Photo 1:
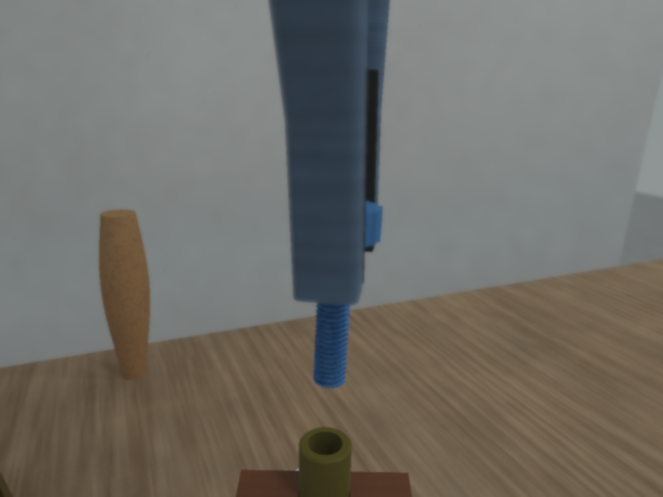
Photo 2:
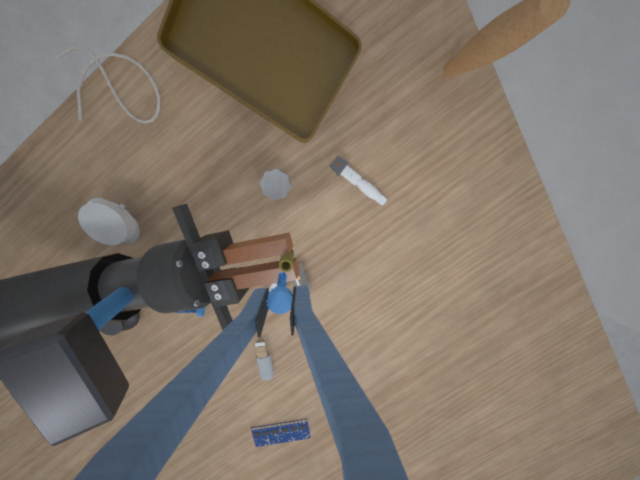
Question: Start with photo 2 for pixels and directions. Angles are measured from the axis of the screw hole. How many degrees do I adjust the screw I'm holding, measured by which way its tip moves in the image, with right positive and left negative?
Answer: 2°
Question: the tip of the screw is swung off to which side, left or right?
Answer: left
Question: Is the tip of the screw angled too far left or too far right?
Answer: Too far left
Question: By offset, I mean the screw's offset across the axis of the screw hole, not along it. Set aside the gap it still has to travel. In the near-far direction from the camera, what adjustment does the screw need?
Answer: Move it nearer the camera.
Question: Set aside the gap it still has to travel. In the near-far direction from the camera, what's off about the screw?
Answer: It's too far from the camera.
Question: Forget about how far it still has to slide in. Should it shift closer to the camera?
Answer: Yes
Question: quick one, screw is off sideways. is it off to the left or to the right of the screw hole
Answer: to the left
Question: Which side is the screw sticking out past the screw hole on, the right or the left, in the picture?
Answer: left
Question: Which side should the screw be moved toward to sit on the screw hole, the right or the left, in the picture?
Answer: right
